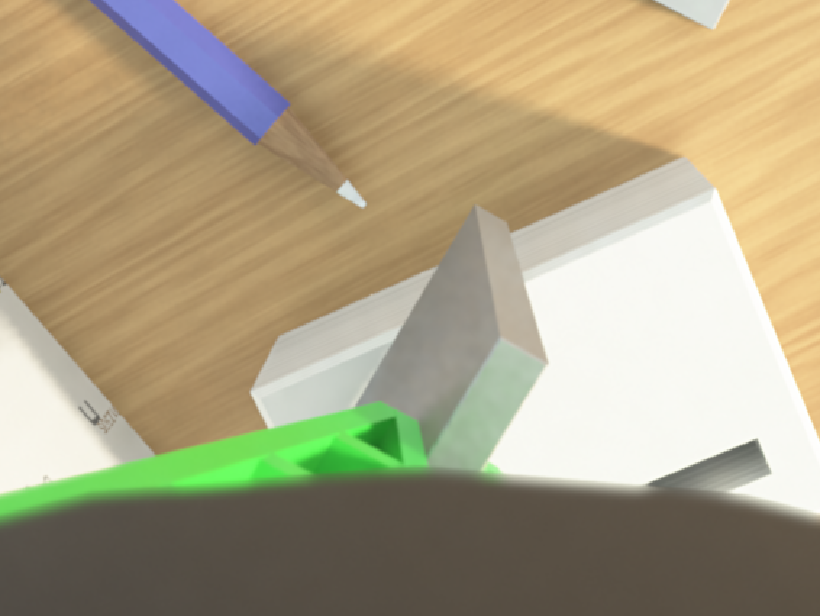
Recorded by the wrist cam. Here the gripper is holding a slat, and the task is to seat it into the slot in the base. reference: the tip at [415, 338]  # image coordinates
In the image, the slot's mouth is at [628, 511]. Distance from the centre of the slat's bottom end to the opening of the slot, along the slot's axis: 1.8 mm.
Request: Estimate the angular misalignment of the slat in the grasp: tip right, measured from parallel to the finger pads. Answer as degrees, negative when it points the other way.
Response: 0
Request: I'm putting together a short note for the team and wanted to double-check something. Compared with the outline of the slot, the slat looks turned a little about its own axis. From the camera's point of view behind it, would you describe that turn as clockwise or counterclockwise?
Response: Counterclockwise
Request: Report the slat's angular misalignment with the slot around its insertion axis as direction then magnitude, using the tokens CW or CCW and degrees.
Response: CCW 35
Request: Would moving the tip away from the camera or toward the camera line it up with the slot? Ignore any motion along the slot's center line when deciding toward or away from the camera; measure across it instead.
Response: Away
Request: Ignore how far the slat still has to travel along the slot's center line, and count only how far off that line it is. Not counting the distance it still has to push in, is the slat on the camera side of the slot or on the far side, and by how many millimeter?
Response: On the camera side, 27.5 mm.
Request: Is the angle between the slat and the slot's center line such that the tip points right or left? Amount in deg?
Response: Left, 2°
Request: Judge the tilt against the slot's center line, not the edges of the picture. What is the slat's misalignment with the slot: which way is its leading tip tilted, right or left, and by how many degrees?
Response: Left, 2 degrees
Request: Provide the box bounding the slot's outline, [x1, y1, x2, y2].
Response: [488, 437, 772, 582]
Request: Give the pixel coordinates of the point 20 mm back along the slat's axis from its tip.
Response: [414, 379]
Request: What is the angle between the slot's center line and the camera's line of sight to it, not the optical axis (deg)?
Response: 22°
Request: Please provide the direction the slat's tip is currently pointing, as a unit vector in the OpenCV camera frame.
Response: [0.01, -0.27, 0.96]
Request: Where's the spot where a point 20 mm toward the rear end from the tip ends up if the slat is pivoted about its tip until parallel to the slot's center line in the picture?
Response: [408, 381]
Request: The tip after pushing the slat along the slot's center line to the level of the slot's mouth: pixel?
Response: [416, 335]
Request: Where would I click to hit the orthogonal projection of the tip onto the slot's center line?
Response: [630, 516]
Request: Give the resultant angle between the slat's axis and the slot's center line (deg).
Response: 2°
